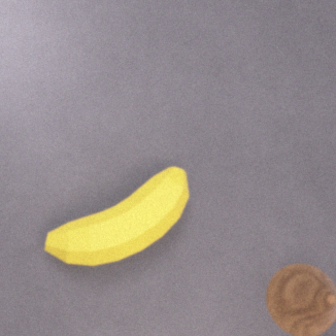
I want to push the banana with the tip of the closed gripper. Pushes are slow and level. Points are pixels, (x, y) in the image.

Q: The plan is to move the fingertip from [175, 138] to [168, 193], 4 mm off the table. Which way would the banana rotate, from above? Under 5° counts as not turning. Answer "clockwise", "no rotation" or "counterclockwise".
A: clockwise
